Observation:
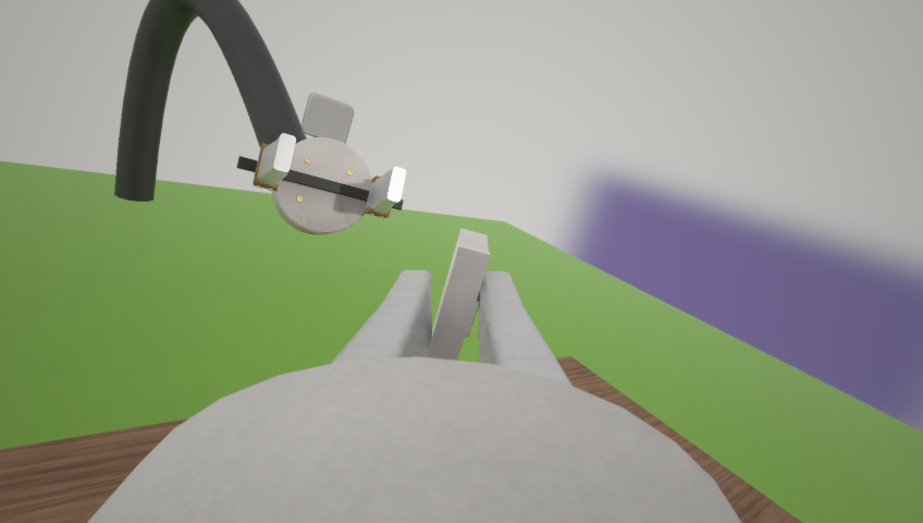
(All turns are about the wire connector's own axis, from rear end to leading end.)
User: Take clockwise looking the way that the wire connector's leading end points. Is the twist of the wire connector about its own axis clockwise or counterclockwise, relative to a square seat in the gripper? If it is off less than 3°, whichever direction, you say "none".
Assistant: clockwise

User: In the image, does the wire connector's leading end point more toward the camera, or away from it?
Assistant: away

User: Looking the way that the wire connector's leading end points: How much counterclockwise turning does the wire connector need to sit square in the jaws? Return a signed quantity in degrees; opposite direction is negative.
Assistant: +15
